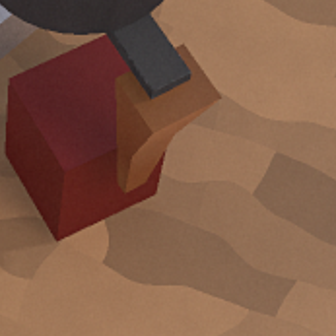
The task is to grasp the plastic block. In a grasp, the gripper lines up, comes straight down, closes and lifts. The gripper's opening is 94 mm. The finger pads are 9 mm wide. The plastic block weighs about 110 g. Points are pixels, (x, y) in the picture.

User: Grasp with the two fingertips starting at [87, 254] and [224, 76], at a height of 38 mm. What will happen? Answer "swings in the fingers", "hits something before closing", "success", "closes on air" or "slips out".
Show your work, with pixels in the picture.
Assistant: Way in: clear.
The fingers overlap it by 25 mm from their tips.
They meet a corner or a slope.
That's too steep for friction to hold.
Answer: slips out
